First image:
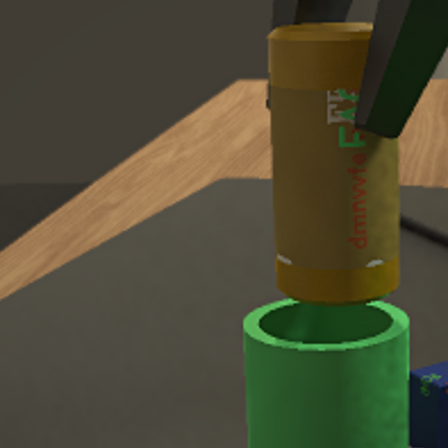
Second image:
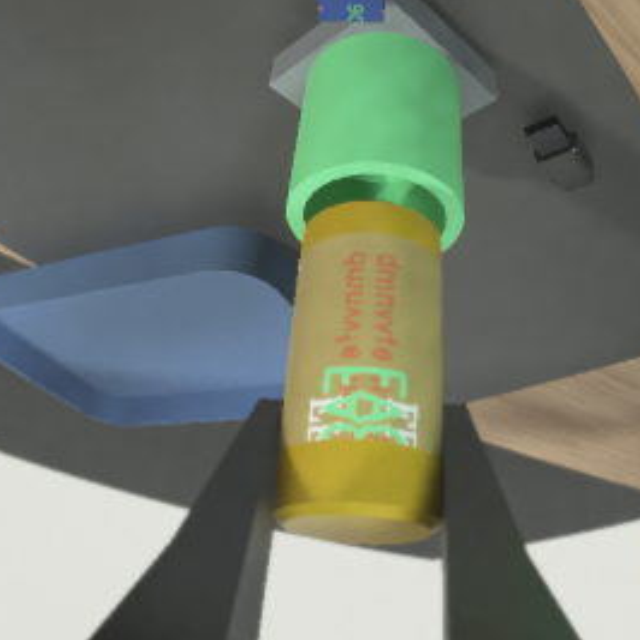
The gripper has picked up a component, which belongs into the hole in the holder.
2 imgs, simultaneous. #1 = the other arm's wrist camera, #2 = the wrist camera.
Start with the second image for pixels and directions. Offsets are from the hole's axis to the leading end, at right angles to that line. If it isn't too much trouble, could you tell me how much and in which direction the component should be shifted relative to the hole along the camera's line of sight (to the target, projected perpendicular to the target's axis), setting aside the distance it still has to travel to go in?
4.3 mm away from the camera

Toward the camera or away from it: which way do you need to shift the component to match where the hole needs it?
Away

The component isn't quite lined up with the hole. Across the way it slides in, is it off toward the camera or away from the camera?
toward
